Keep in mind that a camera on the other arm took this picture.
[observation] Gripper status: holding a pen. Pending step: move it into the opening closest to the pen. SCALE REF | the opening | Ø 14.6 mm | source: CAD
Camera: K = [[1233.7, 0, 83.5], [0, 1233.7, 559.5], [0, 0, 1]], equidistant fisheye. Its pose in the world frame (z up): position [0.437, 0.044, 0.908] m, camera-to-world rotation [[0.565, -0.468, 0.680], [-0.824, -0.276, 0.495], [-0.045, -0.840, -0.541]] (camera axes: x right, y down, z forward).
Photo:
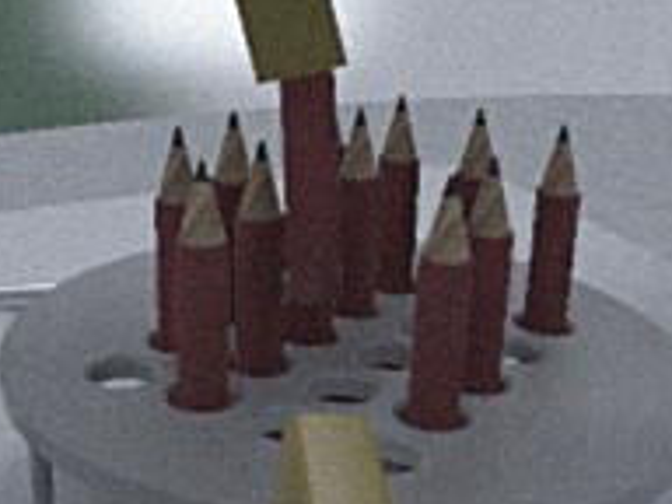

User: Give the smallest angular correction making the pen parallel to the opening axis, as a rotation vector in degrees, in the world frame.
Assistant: [3, 0, 0]
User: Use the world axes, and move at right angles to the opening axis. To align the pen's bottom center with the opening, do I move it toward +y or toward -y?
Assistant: -y
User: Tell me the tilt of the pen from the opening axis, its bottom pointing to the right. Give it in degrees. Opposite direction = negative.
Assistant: +3
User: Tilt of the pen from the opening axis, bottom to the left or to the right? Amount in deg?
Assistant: 3° right
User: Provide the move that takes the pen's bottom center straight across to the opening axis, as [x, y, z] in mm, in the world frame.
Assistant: [3.5, -5.8, 0.0]
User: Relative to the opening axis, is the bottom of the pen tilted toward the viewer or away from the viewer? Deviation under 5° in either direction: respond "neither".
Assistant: neither
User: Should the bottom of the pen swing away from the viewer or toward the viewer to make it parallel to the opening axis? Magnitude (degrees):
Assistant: 1° away
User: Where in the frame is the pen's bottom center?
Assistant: (314, 297)
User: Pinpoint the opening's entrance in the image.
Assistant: (342, 386)
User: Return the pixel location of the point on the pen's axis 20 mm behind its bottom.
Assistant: (311, 203)
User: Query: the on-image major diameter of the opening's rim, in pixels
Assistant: 68
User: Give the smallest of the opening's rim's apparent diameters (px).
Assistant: 29
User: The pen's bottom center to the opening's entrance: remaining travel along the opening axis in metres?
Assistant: 0.0199 m
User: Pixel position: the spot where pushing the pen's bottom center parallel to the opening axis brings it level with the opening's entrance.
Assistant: (310, 386)
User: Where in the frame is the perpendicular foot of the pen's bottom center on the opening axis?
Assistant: (347, 298)
